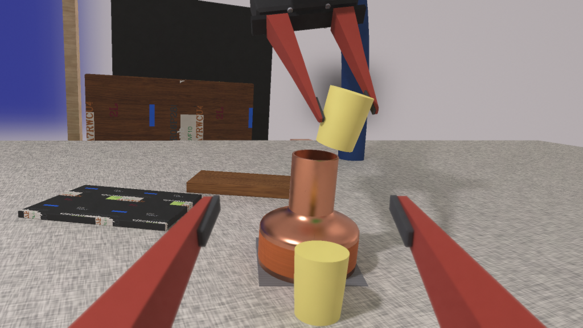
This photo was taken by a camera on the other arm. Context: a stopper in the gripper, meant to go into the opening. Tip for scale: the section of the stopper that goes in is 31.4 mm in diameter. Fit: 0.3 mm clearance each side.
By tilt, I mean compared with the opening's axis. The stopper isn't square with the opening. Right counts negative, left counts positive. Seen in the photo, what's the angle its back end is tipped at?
-13°

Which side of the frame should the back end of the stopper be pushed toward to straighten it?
Left

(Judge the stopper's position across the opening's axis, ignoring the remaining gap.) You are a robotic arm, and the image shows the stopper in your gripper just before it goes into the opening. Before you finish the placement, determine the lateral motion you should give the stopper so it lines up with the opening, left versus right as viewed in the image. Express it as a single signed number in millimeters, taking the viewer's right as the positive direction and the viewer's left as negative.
-13 mm

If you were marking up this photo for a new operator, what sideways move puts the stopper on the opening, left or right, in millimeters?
Left, 13 mm

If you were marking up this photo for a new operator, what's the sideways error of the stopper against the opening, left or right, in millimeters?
Right, 13 mm
